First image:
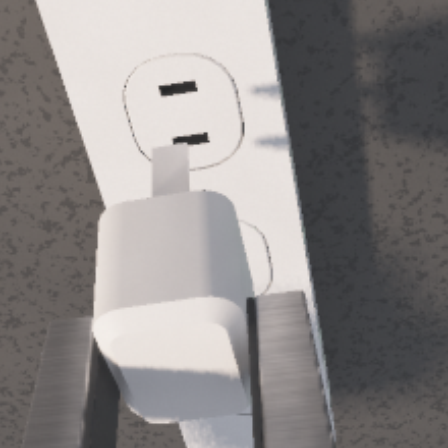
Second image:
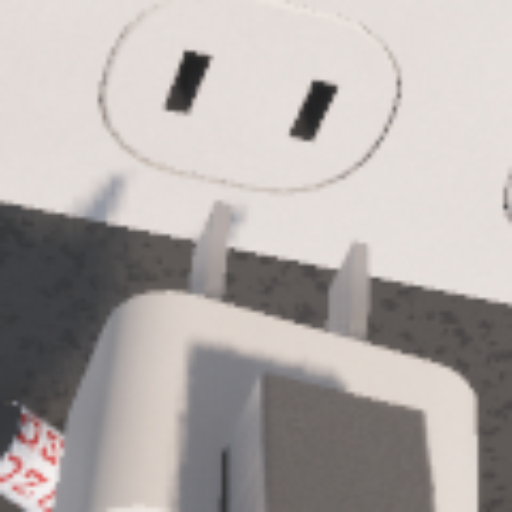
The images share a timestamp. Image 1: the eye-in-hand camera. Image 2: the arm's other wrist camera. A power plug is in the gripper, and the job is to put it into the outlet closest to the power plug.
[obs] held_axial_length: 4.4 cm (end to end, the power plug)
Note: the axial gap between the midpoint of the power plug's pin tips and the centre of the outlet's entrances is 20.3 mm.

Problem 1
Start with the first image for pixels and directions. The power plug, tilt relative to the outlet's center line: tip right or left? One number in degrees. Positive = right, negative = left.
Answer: -3

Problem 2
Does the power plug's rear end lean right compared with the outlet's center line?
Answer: Yes

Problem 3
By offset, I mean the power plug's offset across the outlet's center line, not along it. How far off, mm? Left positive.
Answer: 0.8 mm

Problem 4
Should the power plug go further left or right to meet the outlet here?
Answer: right

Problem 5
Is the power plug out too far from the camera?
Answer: No

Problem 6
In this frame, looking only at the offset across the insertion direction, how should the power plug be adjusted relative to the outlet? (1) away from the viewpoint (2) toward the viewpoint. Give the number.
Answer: 1

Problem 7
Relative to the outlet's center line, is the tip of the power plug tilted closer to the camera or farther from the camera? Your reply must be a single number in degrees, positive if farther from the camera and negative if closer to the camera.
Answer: -6

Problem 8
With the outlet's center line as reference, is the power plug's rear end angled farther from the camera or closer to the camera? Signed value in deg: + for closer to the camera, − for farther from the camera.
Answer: -6

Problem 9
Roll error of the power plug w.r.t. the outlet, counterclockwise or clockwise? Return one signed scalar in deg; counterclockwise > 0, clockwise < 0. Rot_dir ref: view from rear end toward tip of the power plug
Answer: 0

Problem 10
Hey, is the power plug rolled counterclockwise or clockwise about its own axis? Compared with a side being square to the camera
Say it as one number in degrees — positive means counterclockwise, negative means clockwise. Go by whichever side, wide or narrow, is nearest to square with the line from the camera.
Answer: 11
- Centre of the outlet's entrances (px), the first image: (184,114)
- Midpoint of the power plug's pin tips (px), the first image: (177,171)
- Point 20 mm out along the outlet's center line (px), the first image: (181,176)
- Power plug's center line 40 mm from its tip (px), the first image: (181,354)
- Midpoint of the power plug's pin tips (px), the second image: (281,244)
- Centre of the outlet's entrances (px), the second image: (250,97)
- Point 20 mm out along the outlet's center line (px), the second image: (264,242)
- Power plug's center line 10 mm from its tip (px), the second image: (275,325)
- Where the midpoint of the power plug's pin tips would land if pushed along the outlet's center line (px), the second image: (266,96)
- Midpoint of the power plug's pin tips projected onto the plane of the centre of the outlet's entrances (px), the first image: (180,109)

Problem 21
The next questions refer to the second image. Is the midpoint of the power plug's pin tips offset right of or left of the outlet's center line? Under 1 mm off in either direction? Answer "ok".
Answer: Right

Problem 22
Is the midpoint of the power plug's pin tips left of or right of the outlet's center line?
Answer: Right
